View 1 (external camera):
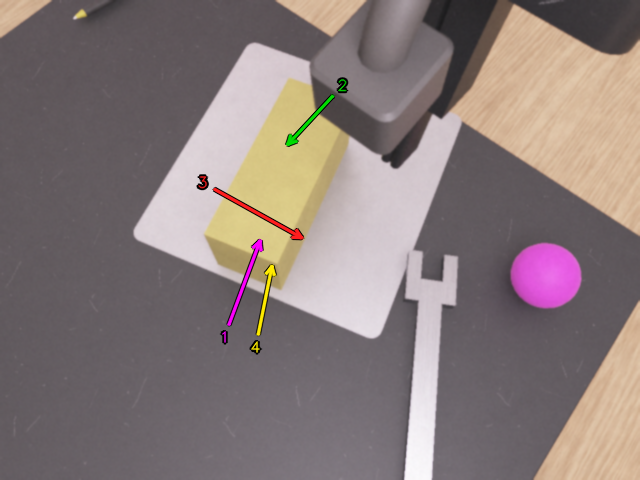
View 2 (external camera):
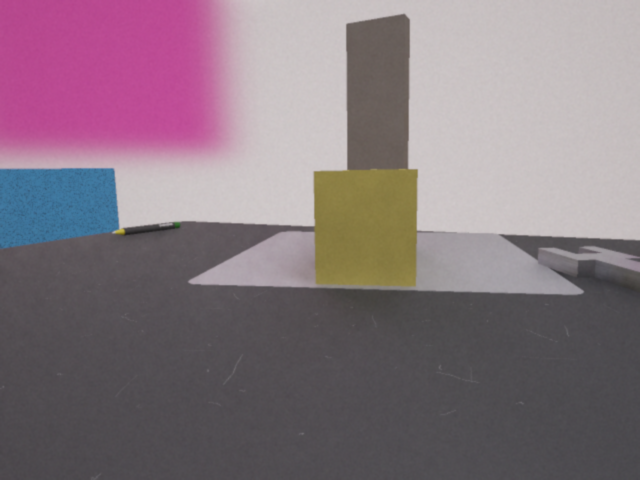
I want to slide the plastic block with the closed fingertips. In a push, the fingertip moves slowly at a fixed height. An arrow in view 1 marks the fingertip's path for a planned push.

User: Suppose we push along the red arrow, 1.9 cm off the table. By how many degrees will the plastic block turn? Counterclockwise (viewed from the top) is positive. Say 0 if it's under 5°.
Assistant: 45
